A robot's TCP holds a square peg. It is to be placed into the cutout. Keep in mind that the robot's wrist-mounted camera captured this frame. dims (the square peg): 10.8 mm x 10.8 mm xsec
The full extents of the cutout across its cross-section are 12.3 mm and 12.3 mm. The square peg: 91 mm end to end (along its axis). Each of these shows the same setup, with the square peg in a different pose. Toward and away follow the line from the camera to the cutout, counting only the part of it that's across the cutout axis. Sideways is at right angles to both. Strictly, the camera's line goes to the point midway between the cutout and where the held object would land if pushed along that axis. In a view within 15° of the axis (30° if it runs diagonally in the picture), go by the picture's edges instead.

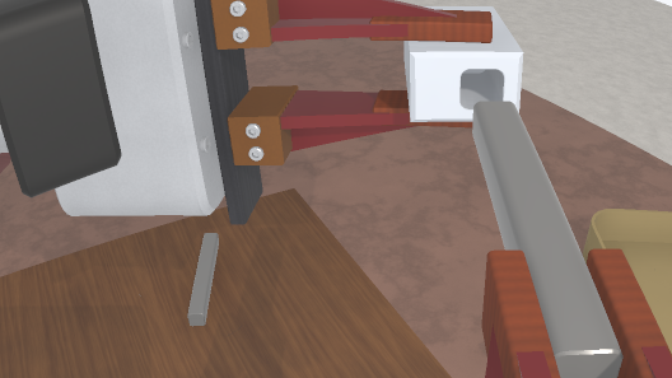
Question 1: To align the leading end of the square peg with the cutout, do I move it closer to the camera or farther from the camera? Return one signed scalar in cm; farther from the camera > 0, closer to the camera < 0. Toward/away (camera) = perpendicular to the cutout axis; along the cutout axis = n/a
0.00
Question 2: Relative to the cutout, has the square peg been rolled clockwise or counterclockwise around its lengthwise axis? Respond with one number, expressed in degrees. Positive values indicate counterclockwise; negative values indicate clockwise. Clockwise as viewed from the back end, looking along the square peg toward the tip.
0
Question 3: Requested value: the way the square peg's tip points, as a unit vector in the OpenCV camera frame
[-0.03, -0.65, 0.76]
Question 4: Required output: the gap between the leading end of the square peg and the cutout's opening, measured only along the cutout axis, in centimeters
2.20

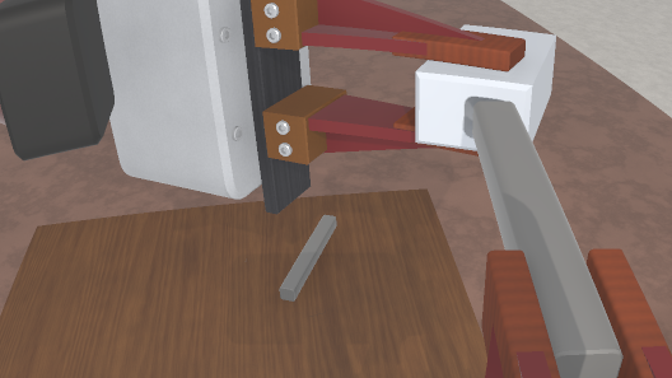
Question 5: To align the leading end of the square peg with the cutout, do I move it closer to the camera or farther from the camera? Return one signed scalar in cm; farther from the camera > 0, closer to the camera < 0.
0.49
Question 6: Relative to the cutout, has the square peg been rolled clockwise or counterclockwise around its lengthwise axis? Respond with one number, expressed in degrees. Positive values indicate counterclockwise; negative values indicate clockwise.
0
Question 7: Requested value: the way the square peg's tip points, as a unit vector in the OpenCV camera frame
[-0.03, -0.65, 0.76]
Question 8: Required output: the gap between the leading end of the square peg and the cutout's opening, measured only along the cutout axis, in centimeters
0.87

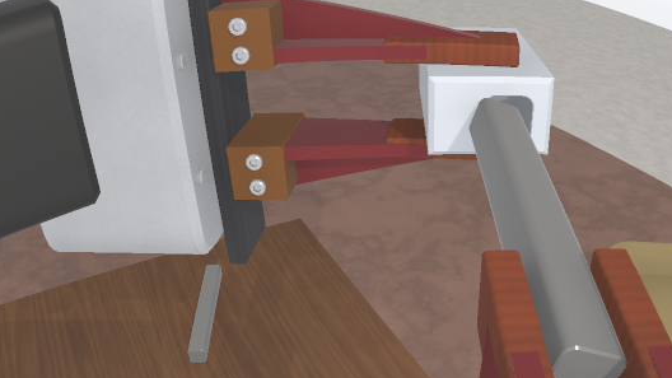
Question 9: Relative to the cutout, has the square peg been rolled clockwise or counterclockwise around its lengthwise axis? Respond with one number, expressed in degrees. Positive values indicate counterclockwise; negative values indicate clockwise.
-19
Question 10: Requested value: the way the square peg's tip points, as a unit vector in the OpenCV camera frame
[-0.03, -0.65, 0.76]
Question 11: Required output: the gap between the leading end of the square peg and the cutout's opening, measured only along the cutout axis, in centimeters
0.04

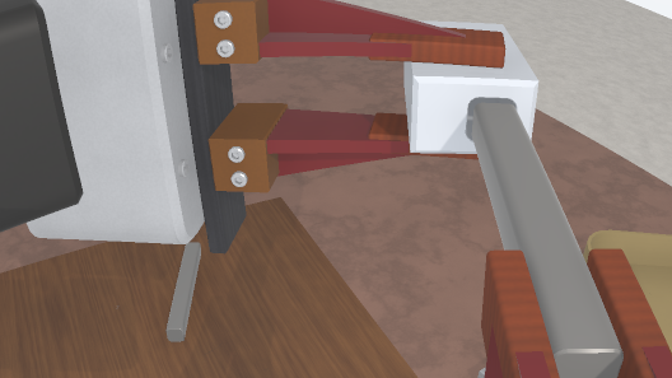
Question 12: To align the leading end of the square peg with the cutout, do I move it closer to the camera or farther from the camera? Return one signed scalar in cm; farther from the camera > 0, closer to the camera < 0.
-0.02
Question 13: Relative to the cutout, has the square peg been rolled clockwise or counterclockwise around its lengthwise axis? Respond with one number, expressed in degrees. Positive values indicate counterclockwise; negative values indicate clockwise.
0
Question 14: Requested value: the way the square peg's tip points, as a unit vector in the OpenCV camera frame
[-0.03, -0.64, 0.77]
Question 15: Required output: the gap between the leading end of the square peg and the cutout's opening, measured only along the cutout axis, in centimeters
0.10

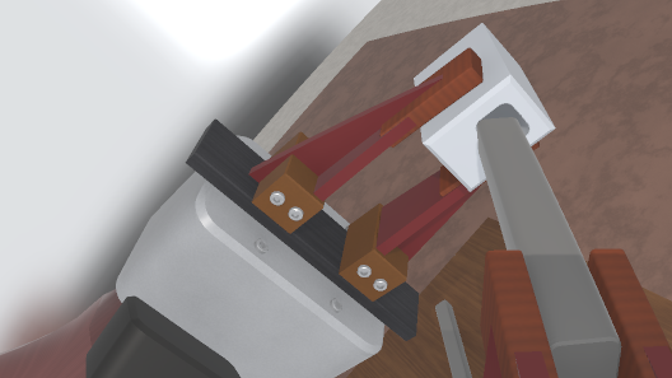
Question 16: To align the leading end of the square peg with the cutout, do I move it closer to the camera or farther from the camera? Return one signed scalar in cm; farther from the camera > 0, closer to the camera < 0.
0.51
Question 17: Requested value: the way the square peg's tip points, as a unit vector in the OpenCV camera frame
[-0.01, -0.59, 0.80]
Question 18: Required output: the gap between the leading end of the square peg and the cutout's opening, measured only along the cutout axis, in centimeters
1.44

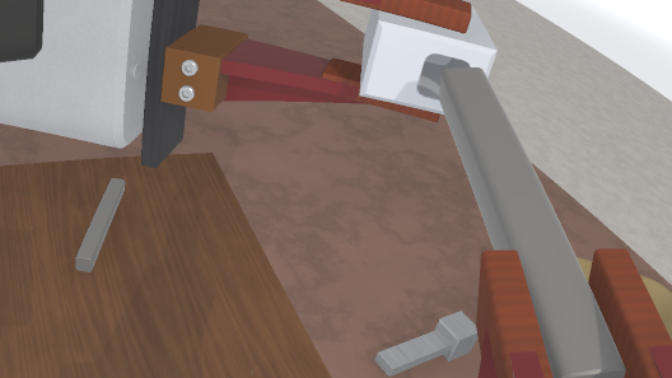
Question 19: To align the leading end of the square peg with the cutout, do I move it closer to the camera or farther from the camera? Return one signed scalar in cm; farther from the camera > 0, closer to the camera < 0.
0.14
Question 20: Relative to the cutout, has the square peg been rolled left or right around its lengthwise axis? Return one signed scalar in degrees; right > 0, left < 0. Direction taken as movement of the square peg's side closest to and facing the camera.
-15
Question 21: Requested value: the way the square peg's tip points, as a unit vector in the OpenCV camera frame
[-0.14, -0.74, 0.65]
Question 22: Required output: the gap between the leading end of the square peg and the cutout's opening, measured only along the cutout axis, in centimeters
1.22

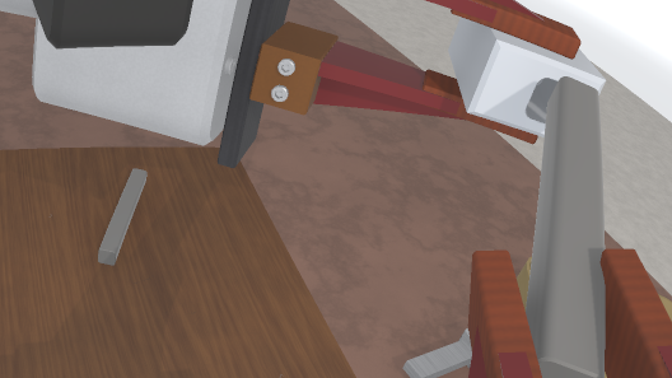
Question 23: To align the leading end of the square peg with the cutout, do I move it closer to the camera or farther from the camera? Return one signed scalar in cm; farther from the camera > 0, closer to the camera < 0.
0.21
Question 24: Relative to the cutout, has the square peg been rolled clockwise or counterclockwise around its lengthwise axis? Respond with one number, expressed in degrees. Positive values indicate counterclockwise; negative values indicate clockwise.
1
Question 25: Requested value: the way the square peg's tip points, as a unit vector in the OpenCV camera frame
[0.22, -0.71, 0.67]
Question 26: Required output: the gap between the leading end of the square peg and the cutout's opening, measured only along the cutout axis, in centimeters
0.81

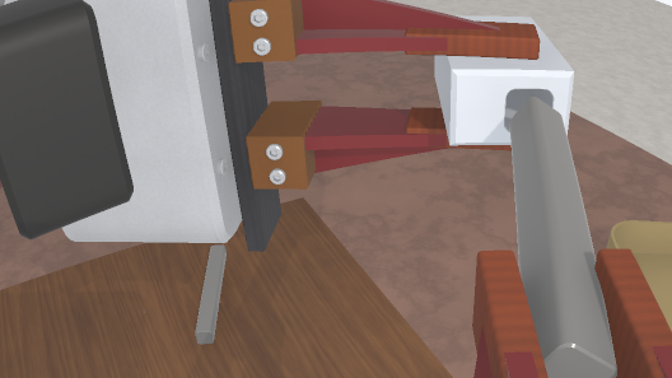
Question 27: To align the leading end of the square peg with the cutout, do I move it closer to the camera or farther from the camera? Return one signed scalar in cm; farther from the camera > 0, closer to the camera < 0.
-0.14
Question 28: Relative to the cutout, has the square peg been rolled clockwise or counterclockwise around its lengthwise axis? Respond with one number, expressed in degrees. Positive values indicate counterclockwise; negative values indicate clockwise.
-32
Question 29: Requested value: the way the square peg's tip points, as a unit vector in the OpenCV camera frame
[0.11, -0.65, 0.75]
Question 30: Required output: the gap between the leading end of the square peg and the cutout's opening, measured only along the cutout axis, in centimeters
0.37
